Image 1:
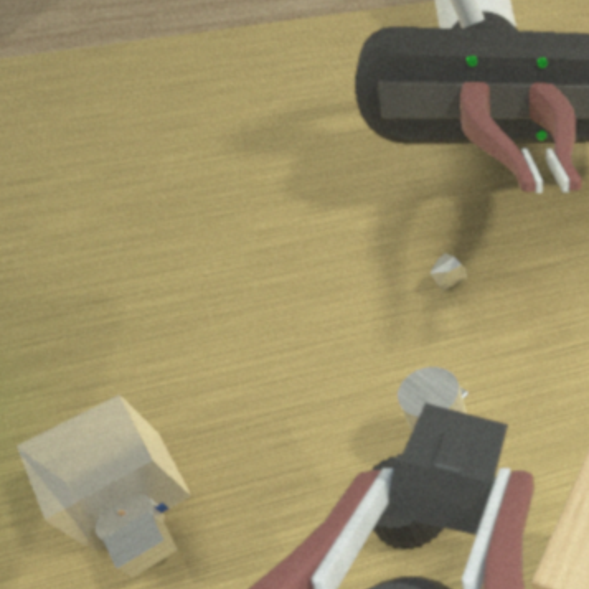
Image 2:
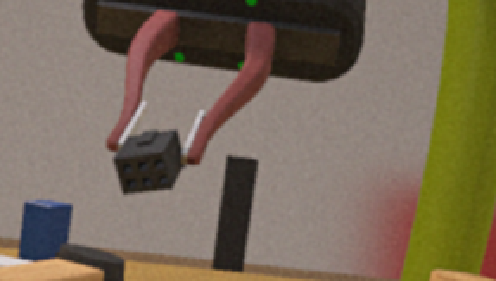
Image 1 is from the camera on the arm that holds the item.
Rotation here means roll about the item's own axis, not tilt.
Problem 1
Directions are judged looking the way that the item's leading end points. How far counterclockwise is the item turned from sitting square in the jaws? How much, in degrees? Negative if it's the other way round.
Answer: -19

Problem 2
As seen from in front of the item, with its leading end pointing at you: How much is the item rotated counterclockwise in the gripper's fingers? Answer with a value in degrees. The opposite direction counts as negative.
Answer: 19

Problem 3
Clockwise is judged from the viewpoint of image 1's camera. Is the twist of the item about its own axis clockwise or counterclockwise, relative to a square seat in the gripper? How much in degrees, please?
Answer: 19 deg clockwise

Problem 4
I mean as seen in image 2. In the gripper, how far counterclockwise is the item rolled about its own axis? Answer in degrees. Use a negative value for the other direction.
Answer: 19
